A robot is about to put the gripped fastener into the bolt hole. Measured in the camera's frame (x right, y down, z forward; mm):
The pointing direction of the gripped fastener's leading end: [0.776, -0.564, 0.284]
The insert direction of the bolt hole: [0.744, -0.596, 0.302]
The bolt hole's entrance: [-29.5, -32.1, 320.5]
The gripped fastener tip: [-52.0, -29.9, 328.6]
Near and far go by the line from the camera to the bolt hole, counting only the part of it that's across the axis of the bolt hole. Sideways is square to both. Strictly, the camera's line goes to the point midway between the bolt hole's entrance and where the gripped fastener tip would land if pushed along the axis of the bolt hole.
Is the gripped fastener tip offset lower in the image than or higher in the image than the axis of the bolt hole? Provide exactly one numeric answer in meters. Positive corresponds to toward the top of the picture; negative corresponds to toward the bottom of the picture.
0.0101

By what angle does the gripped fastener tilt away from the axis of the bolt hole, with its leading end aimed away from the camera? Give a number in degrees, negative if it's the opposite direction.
-1

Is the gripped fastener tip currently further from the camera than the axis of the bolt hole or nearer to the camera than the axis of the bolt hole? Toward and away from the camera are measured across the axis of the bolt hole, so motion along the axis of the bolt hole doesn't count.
Further

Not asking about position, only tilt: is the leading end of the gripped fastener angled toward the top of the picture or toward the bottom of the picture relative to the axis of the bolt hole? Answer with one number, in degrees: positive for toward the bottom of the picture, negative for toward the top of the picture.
2
